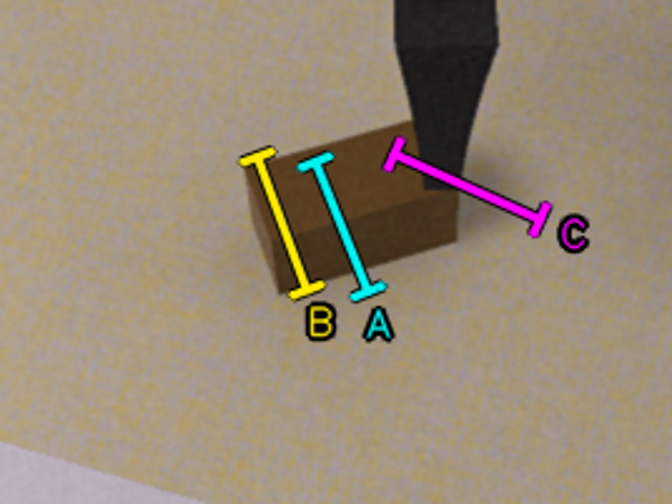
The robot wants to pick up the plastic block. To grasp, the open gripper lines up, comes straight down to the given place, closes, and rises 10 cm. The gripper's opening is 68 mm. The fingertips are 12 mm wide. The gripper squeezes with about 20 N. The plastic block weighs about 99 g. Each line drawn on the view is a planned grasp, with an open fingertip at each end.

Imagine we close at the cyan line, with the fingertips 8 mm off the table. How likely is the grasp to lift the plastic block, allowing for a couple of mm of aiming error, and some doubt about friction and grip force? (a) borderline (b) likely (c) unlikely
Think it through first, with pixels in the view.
Open fingertips: (315, 161) and (367, 291)
Way in: clear.
The fingers overlap it by 30 mm from their tips.
Width at the pads: 37 mm
Once gripped, the pads press on it head-on.
Weight: about 99 g
Center of mass: (352, 205), 5 mm horizontally from the middle of where it's gripped
The pads can hold that.
Answer: b
